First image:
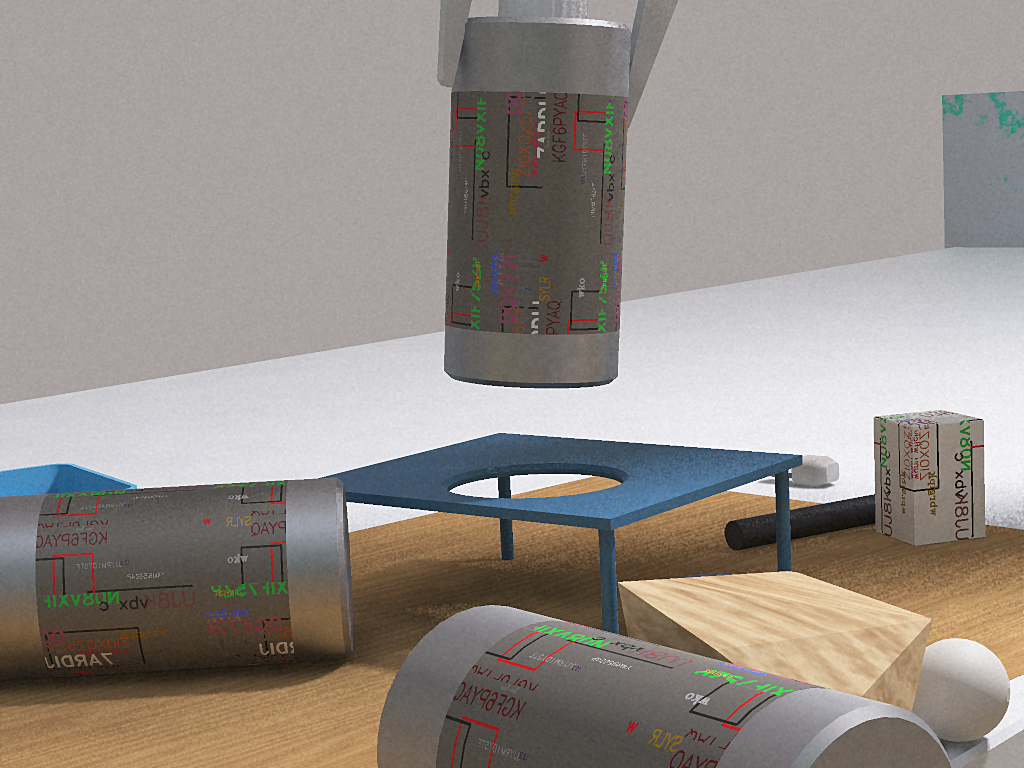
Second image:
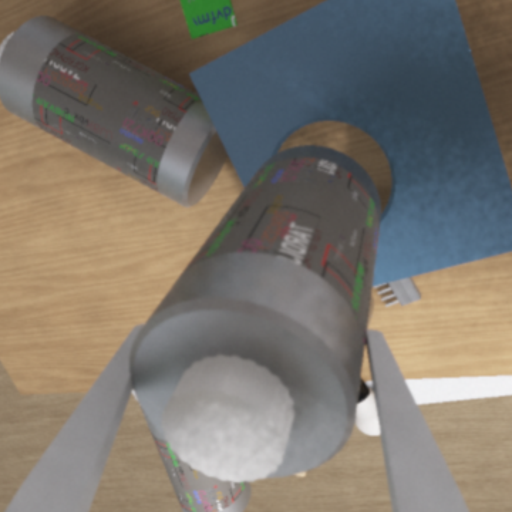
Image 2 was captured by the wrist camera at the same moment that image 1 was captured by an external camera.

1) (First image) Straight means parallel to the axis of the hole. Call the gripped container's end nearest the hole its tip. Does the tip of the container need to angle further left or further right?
Further right
